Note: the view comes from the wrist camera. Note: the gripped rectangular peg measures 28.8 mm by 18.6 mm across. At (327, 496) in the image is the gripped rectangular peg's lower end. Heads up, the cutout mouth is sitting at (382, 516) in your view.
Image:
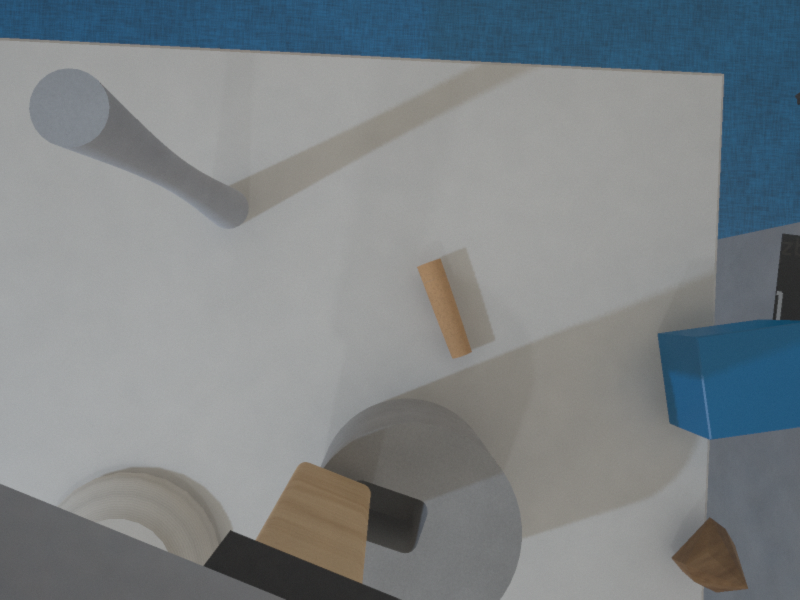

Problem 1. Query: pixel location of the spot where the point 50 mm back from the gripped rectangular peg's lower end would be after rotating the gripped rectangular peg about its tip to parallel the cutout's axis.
(310, 548)
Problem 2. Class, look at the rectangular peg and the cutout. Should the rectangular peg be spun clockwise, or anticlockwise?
anticlockwise
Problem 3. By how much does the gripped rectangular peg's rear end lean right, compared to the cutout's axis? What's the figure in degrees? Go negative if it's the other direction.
0
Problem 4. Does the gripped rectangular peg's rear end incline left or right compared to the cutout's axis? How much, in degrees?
0°
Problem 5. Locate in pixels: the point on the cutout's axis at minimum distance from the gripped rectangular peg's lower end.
(382, 519)
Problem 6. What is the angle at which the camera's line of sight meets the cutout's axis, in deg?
18°
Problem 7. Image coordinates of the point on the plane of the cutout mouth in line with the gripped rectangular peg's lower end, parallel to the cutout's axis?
(328, 493)
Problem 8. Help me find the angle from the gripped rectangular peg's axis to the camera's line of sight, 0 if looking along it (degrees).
17°
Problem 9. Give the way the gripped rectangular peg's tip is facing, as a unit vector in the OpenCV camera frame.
[-0.02, 0.00, 1.00]
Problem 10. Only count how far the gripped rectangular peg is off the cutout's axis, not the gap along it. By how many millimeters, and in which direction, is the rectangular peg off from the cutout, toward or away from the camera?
5.3 mm toward the camera
